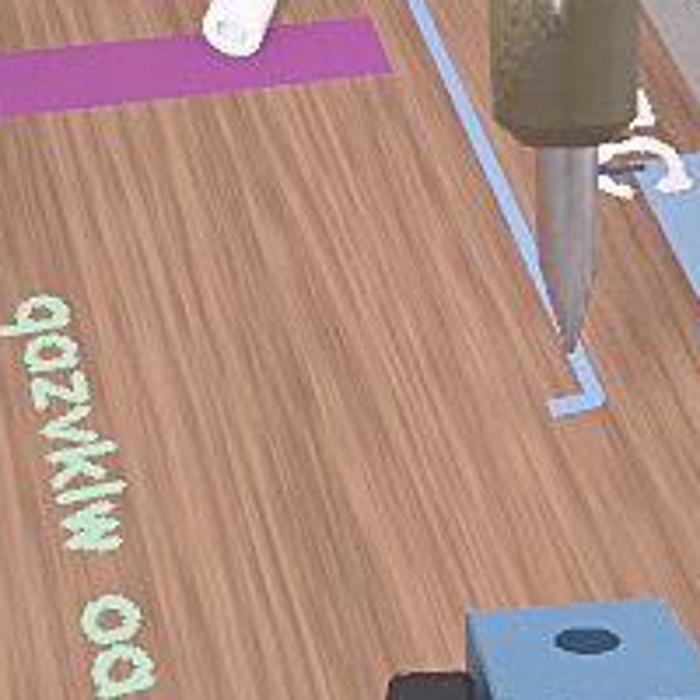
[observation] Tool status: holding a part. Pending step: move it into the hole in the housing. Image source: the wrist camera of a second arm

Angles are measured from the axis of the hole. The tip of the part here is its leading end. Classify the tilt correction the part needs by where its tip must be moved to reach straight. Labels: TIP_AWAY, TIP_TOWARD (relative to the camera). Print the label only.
TIP_TOWARD
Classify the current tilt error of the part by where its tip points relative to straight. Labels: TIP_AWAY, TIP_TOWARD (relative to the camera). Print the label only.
TIP_AWAY
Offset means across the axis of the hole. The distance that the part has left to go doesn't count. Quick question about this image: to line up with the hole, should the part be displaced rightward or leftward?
It should be displaced rightward.
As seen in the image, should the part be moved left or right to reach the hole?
Right
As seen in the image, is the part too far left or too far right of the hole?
Too far left
